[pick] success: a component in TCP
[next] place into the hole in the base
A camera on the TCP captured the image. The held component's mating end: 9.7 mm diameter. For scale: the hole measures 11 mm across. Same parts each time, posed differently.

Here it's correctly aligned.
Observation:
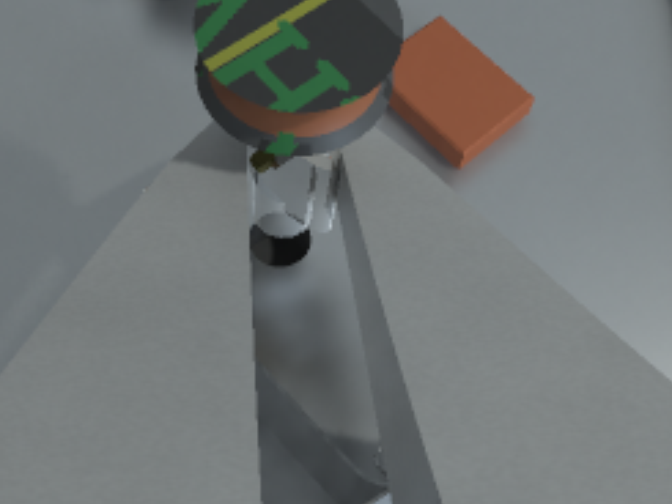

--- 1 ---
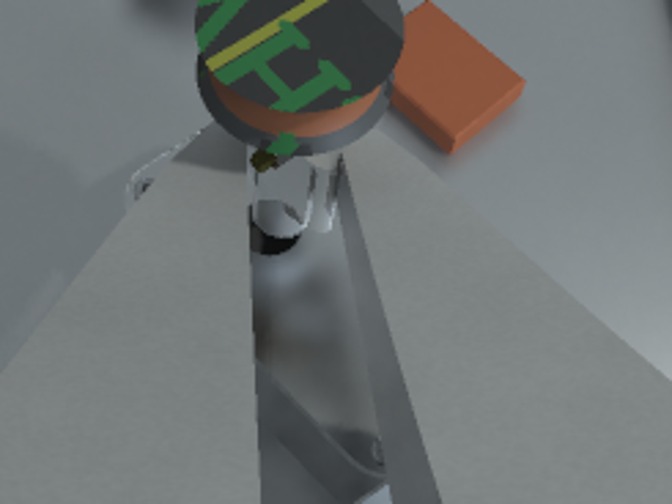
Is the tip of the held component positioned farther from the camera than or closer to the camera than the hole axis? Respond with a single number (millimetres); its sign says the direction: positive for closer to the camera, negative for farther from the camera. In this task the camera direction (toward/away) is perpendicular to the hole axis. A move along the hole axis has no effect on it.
0
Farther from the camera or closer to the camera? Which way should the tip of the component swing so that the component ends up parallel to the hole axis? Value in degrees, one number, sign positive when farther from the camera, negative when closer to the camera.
0
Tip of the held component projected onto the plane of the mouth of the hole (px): (280, 226)
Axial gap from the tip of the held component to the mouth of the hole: 6 mm

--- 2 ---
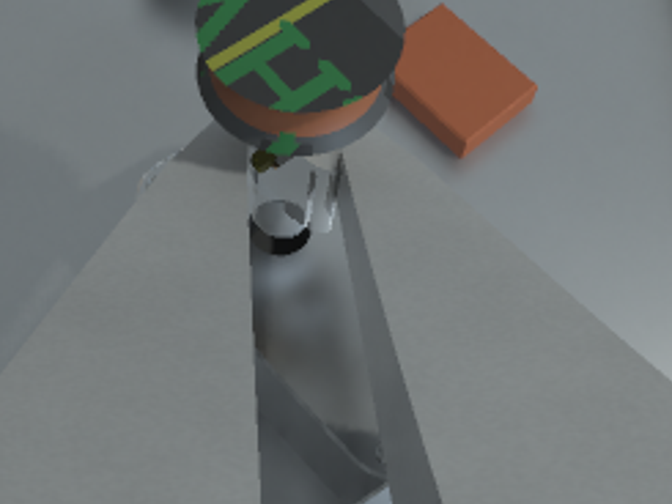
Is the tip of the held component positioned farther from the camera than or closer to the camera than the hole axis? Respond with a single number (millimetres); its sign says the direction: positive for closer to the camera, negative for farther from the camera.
0
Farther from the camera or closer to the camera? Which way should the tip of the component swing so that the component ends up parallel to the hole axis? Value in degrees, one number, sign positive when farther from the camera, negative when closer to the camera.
0
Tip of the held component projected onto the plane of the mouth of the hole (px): (279, 228)
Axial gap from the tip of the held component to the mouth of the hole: 6 mm
